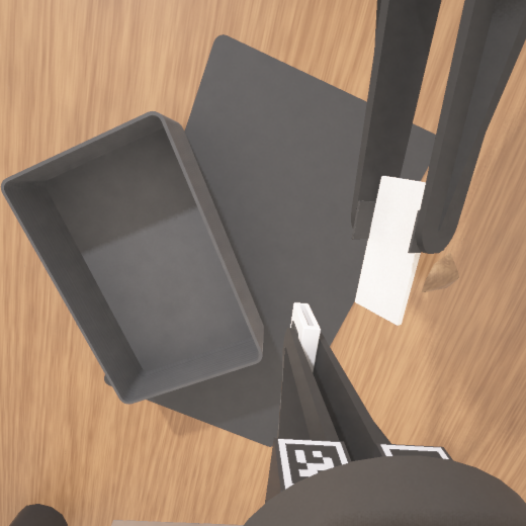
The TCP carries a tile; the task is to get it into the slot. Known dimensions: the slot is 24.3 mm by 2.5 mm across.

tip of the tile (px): (376, 313)
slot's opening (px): (306, 314)
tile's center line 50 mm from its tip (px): (406, 188)
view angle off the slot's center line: 69°
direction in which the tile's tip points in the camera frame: [-0.09, 0.92, 0.39]
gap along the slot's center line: 6 mm
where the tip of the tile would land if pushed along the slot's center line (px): (373, 325)
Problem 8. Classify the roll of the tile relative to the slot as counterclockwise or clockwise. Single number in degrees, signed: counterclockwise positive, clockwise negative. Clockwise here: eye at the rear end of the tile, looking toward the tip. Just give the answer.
+27
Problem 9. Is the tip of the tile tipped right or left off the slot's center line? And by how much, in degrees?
left, 1°
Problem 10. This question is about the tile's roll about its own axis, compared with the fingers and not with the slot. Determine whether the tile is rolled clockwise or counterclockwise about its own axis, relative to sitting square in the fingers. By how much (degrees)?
clockwise, 7°
